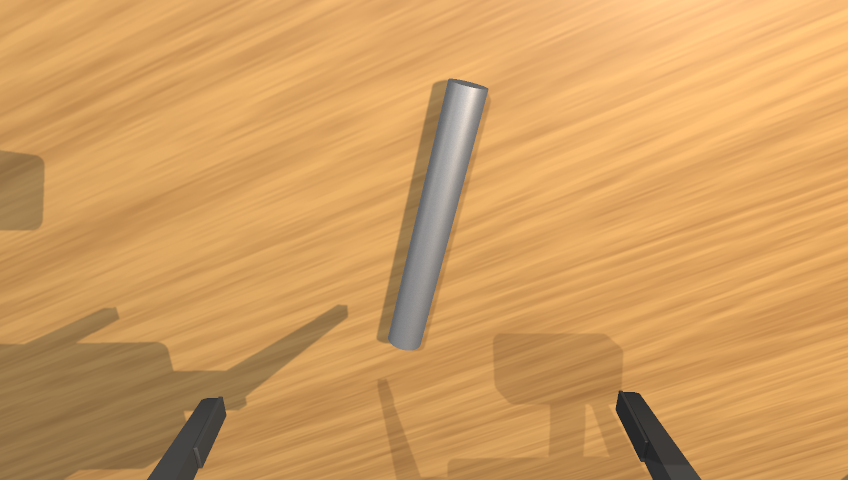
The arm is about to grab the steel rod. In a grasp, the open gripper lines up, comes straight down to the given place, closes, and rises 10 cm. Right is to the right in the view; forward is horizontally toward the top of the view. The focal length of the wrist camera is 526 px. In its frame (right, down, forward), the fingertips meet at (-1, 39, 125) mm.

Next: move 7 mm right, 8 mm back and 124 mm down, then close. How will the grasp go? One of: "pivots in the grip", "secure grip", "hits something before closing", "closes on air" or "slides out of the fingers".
slides out of the fingers

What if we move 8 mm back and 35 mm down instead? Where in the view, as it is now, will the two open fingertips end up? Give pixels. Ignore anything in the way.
(267, 345) and (572, 340)

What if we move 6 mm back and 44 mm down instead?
(274, 323) and (565, 319)

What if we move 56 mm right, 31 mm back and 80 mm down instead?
(444, 325) and (675, 322)

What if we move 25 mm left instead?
(117, 406) and (511, 400)
